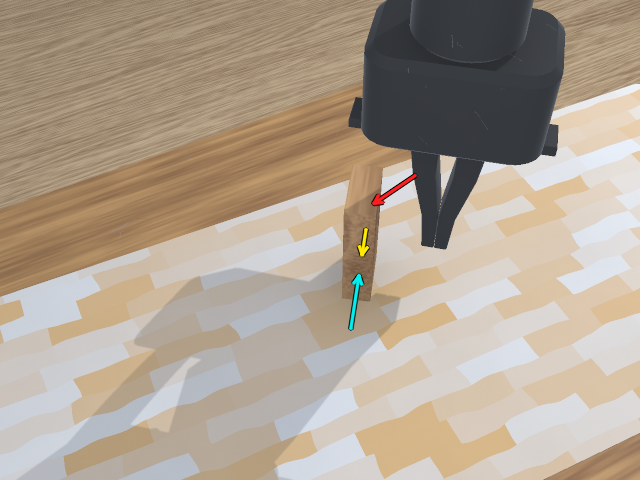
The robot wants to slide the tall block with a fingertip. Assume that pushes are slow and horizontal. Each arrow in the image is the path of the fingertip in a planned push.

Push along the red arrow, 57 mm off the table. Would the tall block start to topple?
Yes
